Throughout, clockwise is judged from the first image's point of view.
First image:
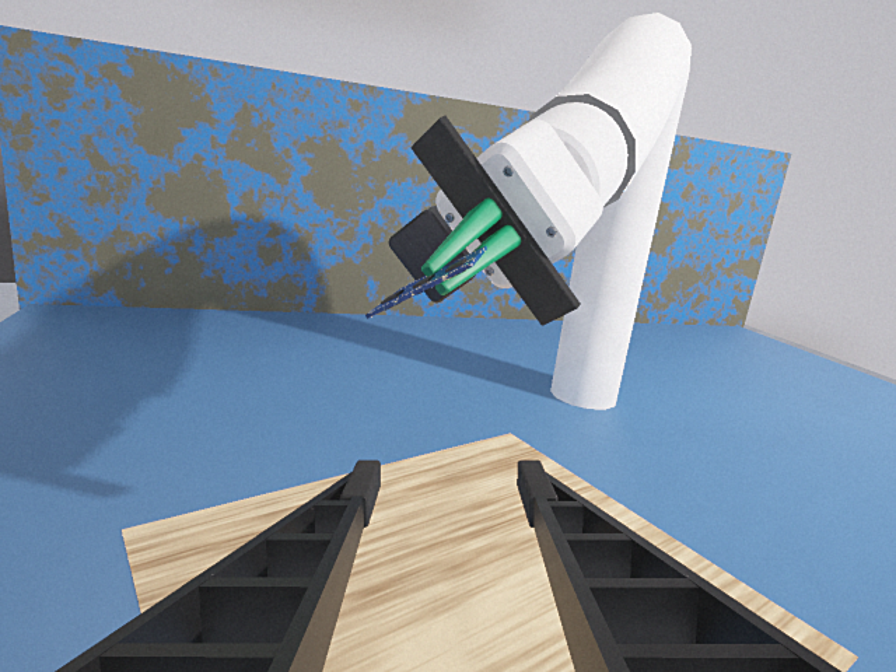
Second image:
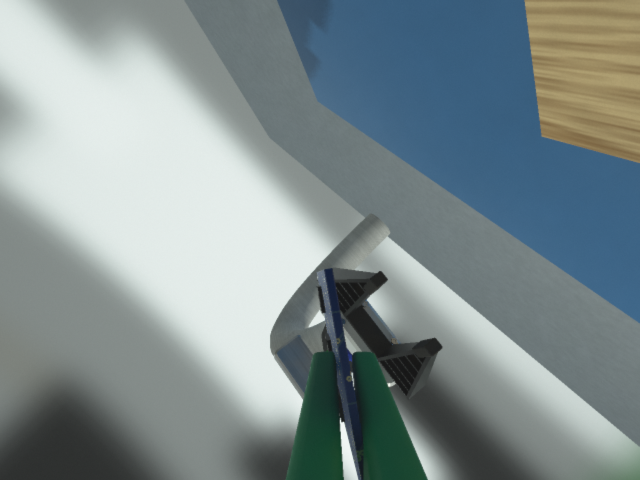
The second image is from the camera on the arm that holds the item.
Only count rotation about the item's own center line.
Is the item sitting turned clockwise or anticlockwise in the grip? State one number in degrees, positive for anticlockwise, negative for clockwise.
-10.0
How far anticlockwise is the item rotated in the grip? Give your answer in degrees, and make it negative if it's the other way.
-10.0
